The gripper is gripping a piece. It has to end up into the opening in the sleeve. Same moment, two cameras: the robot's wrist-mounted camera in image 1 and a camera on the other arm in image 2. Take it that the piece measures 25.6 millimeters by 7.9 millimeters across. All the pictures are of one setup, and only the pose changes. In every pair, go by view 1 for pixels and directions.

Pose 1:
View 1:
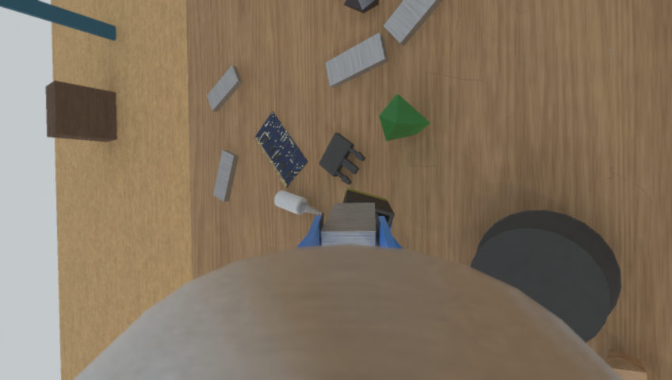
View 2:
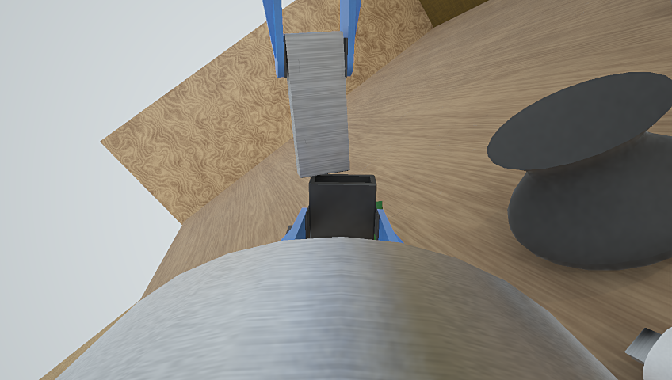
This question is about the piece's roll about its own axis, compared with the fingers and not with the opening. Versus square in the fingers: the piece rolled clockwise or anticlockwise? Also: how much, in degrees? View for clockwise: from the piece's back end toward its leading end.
2° anticlockwise
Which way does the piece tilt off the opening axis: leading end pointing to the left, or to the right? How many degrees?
4° right
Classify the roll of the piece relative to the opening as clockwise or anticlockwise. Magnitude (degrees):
18° anticlockwise

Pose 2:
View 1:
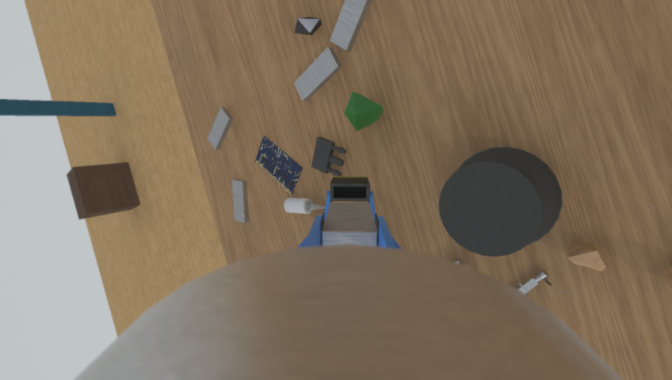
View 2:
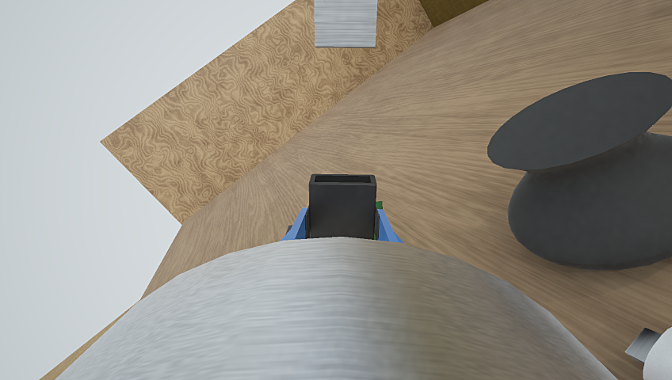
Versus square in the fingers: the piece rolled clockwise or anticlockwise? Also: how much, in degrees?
0°
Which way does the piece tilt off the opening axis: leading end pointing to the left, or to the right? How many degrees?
0°
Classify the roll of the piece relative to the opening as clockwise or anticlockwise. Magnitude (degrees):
0°

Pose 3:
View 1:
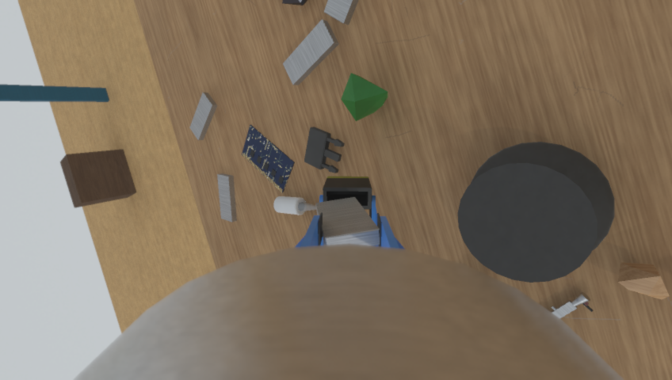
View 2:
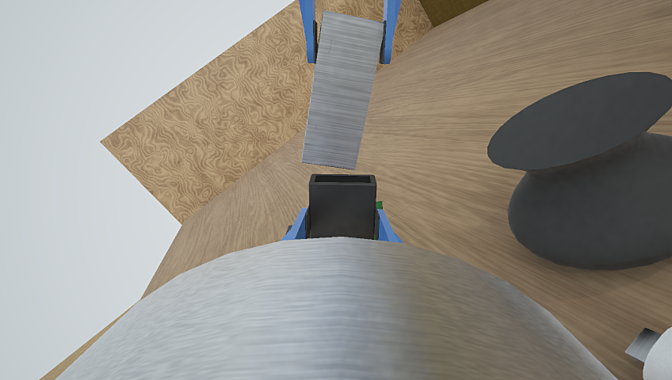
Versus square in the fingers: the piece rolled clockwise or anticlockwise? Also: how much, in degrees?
7° anticlockwise
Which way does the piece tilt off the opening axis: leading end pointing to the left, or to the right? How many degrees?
10° left
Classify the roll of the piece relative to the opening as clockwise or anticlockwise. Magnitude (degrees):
7° anticlockwise

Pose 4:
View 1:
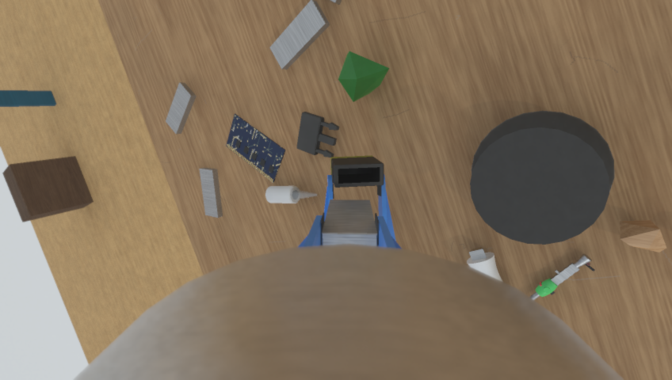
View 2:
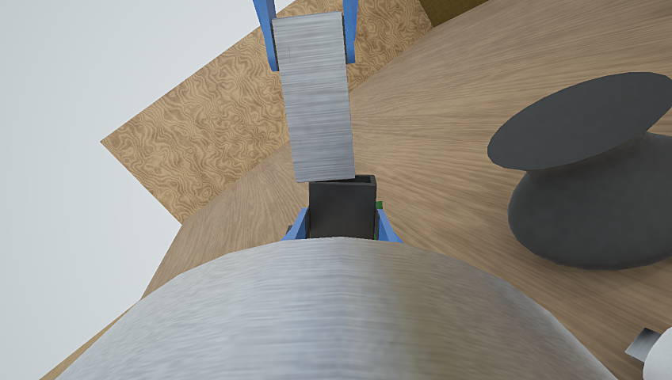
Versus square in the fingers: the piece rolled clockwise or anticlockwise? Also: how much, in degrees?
0°
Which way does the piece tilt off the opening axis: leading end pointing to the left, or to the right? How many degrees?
6° right
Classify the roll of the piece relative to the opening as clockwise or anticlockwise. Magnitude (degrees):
2° clockwise

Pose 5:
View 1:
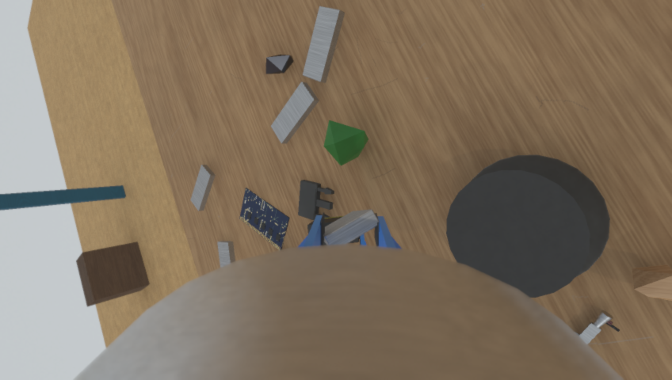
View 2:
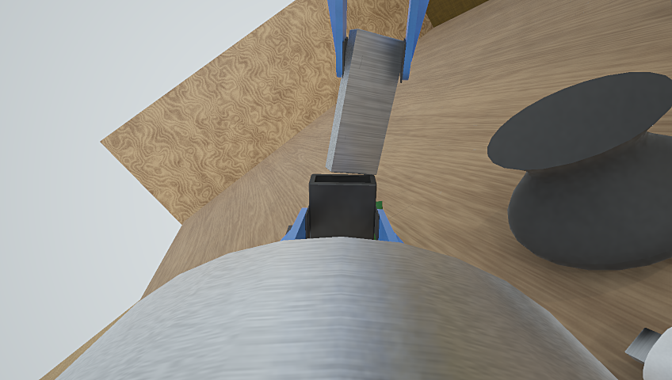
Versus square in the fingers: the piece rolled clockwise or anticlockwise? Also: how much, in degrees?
30° anticlockwise
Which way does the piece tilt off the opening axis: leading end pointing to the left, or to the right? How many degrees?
9° left
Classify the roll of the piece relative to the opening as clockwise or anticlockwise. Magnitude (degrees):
23° anticlockwise

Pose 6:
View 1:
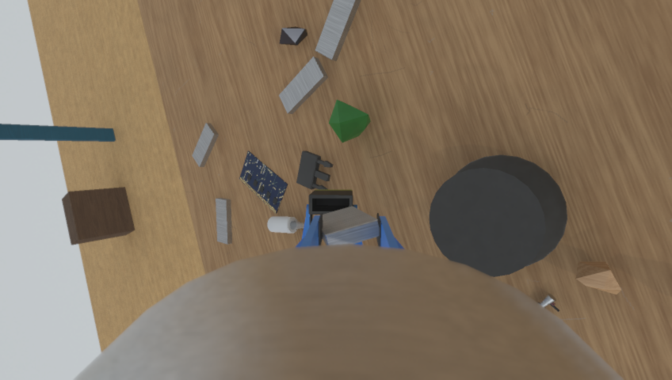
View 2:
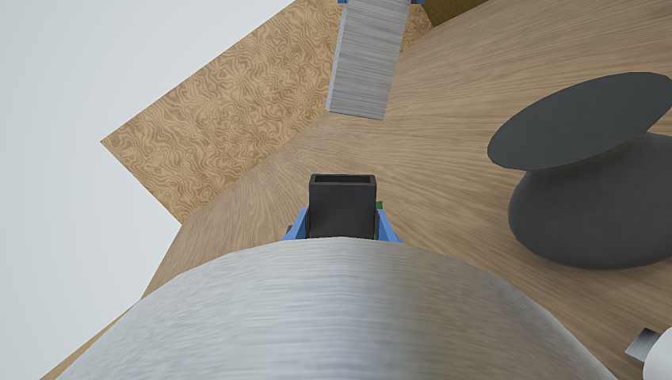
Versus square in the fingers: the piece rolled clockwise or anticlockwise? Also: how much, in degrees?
15° anticlockwise
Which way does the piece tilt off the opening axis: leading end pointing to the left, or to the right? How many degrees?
10° left
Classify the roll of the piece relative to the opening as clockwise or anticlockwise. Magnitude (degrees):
15° anticlockwise
